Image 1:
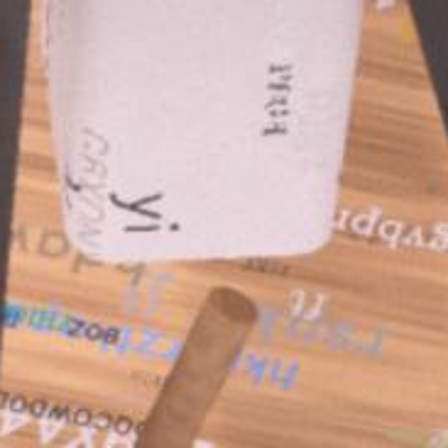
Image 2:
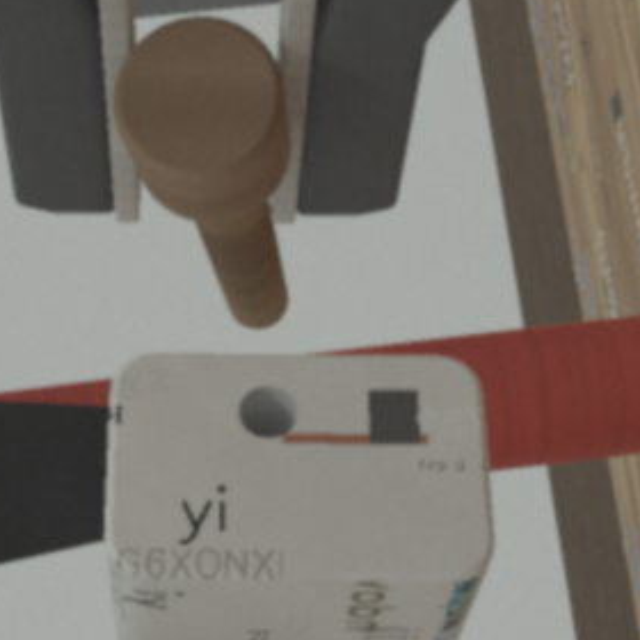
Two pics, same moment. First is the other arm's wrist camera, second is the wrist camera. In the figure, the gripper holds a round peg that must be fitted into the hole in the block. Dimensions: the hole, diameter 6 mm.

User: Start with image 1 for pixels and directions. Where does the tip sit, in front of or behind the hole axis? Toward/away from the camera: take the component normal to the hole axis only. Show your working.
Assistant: Image 1: tip at (233, 304), hole at (234, 147)
Image 2: tip at (258, 299), hole at (268, 411)
Let g be the gap along the axis, d the offset away from image 1's camera, and s the offset to the right in image 1
s ≈ 1.7 mm
In image 1 it looks 15.8 mm out along the axis: 0.78 g - 0.63 d = 15.8
In image 2 it looks -1.8 mm across the axis (right is positive): 0.94 d - 0.33 s = -1.8
Solving: g = 19.2 mm, d = -1.3 mm
Answer: In front

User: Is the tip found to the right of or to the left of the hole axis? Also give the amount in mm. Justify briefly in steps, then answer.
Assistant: Tip at (233, 304), hole at (234, 147)
Gap along the axis ≈ 19.3 mm
Pushed straight in, it lands at (250, 157)
Its miss has a component of 16.8 px to the right
Scale that way ≈ 10.17 px/mm
Offset = 16.8 / 10.17 = 1.7 mm
Answer: 1.7 mm right

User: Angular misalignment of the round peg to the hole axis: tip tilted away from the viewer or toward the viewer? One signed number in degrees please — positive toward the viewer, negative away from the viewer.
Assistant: -11
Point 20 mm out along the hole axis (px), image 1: (218, 298)
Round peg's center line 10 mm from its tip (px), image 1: (195, 379)
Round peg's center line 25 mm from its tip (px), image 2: (238, 232)
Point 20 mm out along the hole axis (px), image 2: (276, 308)
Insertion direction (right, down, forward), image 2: [0.00, 0.47, 0.88]
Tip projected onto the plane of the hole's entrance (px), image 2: (251, 400)
